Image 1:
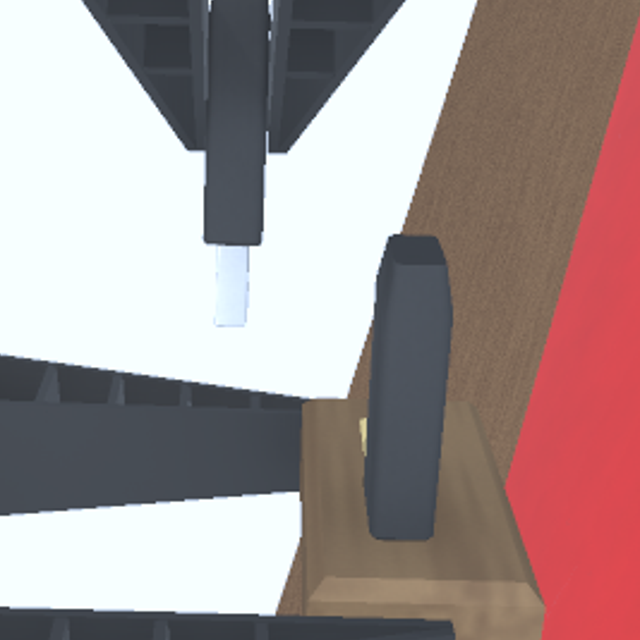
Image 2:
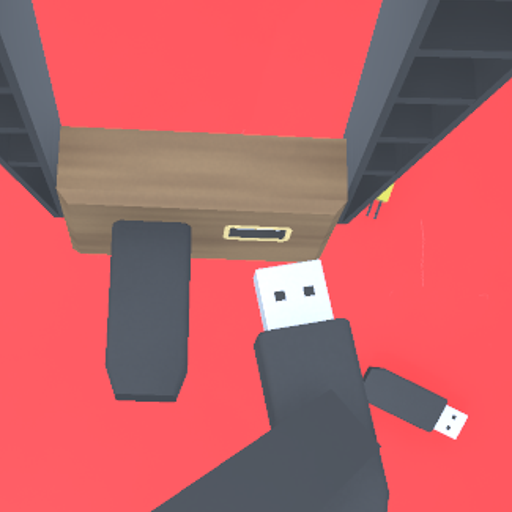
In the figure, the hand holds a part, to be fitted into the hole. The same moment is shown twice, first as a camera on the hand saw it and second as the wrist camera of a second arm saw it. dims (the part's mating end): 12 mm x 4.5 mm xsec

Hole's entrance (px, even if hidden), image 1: (384, 438)
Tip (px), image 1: (231, 321)
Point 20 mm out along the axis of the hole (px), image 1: (393, 317)
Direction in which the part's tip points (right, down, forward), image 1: [-0.03, 0.97, 0.23]
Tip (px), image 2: (286, 268)
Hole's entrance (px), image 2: (257, 233)
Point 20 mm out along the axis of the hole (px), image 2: (256, 321)
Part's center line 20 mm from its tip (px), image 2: (309, 373)
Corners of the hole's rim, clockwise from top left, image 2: (229, 227), (286, 229), (283, 239), (228, 237)
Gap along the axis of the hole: 17.8 mm
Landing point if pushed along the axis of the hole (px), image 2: (286, 179)
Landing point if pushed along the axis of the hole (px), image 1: (230, 427)

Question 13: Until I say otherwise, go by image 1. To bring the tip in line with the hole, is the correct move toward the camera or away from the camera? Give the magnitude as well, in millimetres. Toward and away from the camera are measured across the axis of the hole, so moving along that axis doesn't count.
1.9 mm toward

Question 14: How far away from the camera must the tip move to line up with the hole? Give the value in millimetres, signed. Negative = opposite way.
-1.9

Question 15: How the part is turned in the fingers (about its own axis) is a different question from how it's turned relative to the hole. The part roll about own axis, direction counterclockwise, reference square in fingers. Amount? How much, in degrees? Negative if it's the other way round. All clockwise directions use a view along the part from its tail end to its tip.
-1.5

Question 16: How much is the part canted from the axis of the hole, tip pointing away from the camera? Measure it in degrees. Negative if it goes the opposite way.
-12.0

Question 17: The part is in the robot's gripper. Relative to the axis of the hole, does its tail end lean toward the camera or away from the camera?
Away

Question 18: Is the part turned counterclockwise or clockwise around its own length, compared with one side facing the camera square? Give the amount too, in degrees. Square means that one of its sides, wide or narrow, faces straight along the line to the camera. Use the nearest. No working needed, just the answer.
1.5 degrees clockwise

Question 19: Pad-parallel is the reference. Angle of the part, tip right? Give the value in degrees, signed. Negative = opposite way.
-0.4

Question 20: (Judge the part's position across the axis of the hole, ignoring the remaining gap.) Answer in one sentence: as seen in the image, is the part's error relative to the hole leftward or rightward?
Its error is leftward.

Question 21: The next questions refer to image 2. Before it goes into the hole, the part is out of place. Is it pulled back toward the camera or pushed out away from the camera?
Pulled back

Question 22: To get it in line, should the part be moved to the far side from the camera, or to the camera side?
To the far side from the camera, 23.3 mm.

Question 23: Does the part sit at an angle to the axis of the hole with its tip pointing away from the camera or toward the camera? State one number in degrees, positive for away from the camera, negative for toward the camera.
-2.4

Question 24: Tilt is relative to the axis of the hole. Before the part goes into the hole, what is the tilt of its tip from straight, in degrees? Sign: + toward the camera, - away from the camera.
+2.4°
